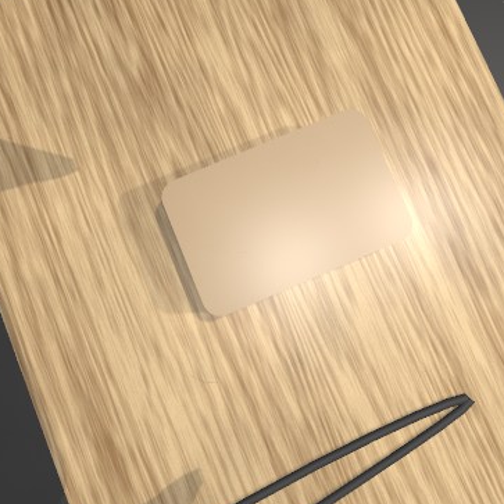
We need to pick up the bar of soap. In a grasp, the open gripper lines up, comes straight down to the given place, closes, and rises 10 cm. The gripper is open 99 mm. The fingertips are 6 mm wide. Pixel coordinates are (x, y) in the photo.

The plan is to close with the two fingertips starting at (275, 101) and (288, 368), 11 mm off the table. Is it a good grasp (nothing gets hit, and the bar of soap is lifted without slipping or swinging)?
Yes
